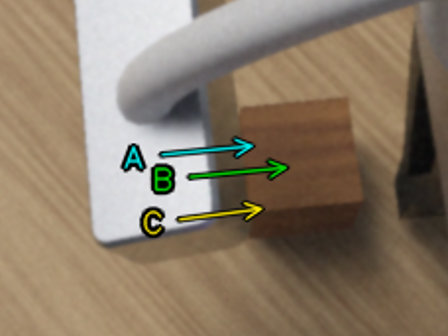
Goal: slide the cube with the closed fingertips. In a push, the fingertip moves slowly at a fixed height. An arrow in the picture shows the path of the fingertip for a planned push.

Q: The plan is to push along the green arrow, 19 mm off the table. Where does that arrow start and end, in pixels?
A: From [189, 176] to [285, 167]

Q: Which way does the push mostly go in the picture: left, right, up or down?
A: right

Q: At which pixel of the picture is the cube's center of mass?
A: [297, 169]

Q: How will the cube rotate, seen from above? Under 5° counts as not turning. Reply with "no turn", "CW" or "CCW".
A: no turn
